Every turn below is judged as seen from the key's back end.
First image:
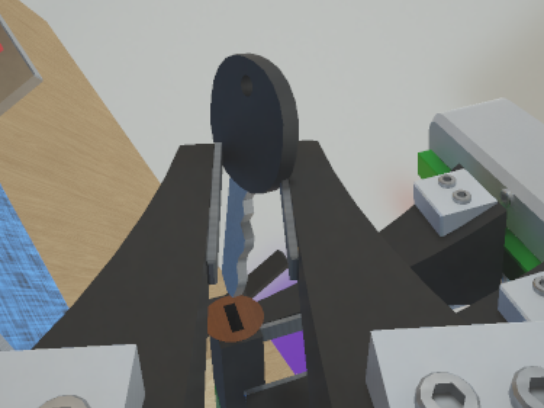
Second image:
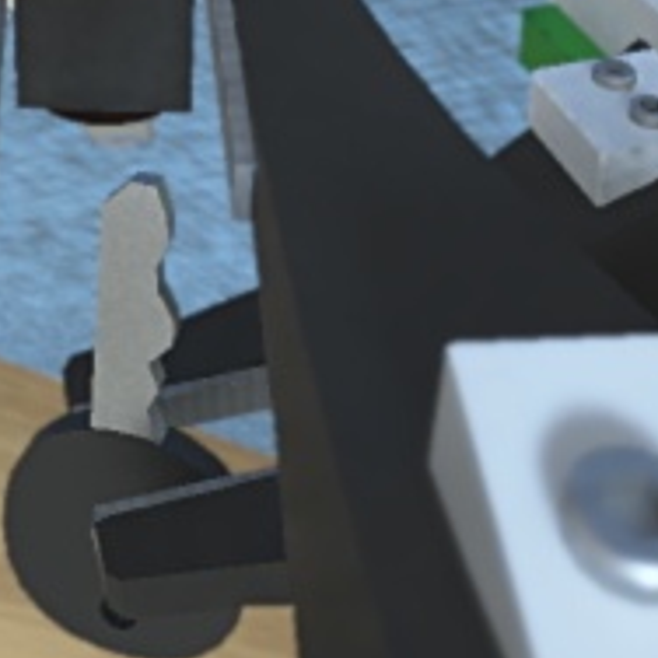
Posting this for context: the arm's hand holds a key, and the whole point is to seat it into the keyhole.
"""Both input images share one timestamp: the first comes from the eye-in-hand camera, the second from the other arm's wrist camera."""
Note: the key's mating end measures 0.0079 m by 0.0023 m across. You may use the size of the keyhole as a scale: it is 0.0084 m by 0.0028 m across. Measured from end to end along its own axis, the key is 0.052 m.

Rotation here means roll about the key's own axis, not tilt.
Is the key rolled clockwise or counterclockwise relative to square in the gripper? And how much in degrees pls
Counterclockwise, 31 degrees
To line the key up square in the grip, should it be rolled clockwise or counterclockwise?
Clockwise
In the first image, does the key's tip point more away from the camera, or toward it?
Away
